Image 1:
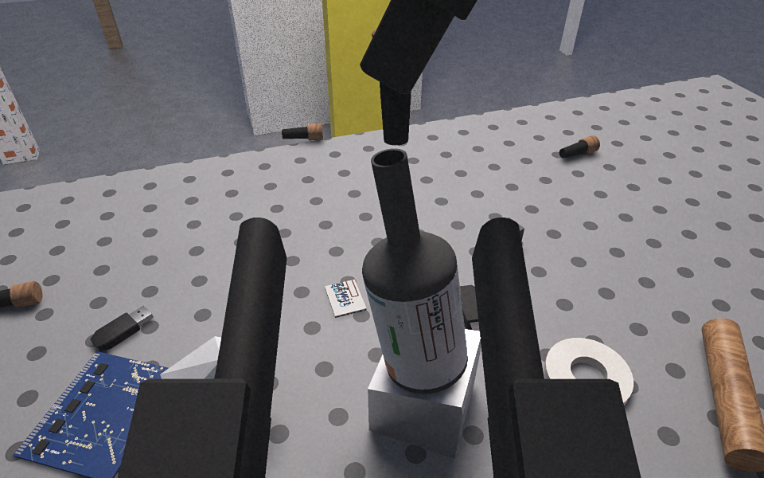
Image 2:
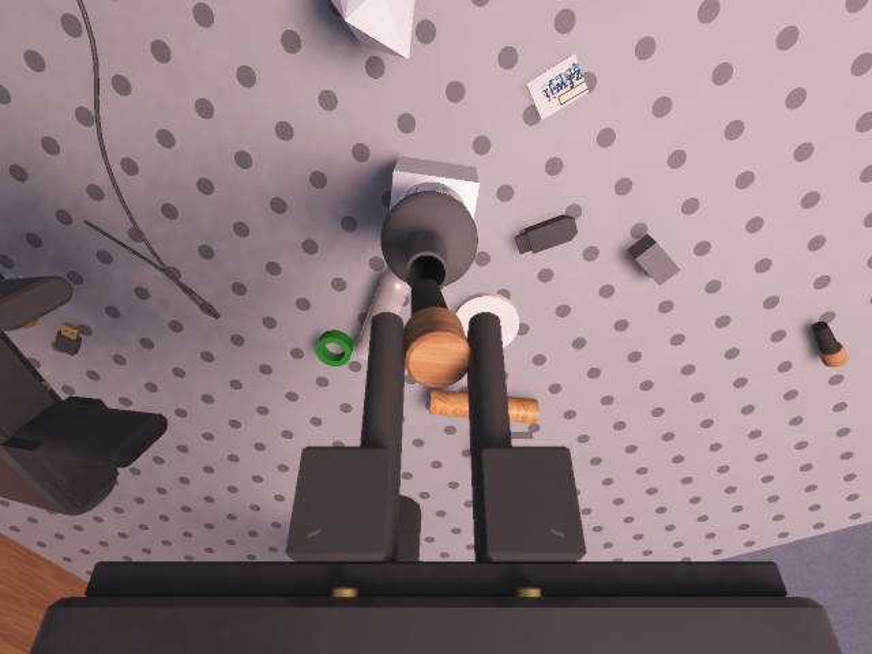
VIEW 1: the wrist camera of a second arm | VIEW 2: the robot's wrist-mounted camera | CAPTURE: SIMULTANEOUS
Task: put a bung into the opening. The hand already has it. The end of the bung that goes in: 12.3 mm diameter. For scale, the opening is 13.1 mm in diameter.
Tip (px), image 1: (396, 140)
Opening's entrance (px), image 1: (388, 157)
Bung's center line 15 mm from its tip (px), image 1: (395, 105)
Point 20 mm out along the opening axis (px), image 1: (380, 114)
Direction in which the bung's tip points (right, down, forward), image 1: [0.03, 0.84, 0.54]
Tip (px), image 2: (425, 292)
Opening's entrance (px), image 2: (427, 273)
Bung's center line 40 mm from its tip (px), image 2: (437, 355)
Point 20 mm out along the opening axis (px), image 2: (425, 289)
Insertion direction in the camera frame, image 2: [0.00, -0.37, 0.93]
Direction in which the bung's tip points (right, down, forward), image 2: [-0.10, -0.48, 0.87]
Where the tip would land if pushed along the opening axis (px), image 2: (426, 285)
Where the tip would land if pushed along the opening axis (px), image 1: (399, 157)

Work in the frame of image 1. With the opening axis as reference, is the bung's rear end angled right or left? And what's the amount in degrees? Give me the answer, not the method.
Right, 9°

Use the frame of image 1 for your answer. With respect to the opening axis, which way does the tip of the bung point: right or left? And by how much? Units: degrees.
Left, 9°

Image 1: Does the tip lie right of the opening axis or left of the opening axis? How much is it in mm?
Right, 4.3 mm

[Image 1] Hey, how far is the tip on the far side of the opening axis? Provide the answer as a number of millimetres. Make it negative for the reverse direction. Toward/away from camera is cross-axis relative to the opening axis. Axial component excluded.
-1.6

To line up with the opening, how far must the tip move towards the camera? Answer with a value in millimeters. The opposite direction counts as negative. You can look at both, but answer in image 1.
-1.6
